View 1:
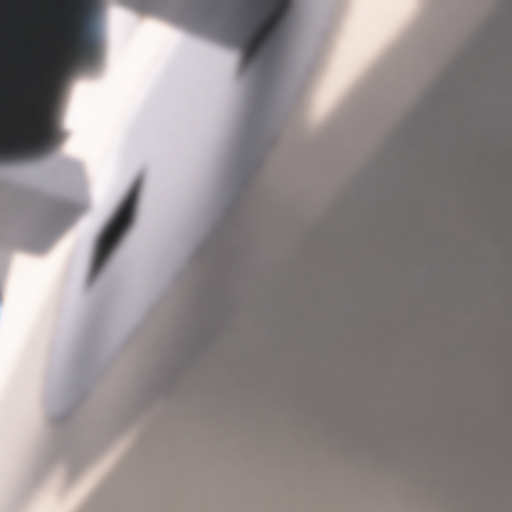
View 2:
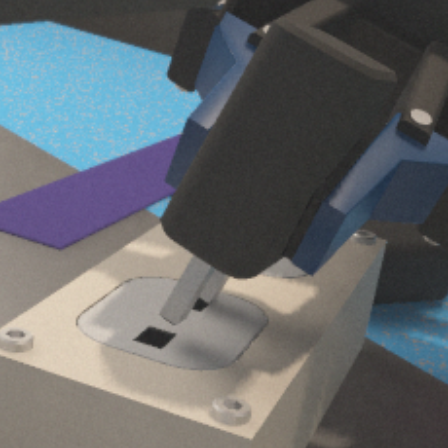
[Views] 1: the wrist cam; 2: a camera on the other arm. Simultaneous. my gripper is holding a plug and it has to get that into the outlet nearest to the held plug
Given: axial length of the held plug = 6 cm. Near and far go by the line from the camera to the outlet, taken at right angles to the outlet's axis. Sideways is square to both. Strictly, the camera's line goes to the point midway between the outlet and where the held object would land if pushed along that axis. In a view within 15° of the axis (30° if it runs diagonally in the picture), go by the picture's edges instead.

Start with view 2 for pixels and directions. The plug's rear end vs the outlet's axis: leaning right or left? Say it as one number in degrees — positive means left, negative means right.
-20.2
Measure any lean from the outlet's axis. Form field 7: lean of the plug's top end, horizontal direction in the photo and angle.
Right, 20.2°
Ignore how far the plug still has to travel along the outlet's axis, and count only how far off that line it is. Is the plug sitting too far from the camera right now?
Yes
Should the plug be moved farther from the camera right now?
No
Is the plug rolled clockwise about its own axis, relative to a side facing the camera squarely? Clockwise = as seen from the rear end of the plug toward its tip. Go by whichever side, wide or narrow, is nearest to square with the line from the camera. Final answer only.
Yes
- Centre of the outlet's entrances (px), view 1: [188, 125]
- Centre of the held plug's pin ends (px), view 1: [163, 111]
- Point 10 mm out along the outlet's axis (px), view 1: [57, 59]
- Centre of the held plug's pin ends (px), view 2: [188, 307]
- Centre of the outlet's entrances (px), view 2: [175, 318]
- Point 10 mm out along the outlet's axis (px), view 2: [182, 273]
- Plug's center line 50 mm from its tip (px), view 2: [315, 93]
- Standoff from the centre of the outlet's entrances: 2.5 mm
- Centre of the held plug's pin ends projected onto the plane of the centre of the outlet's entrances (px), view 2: [186, 318]
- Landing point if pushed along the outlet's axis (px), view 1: [196, 127]
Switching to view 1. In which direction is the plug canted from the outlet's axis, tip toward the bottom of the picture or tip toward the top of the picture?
Up
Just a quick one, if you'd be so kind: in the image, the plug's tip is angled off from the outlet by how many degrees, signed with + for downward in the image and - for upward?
-5.3°
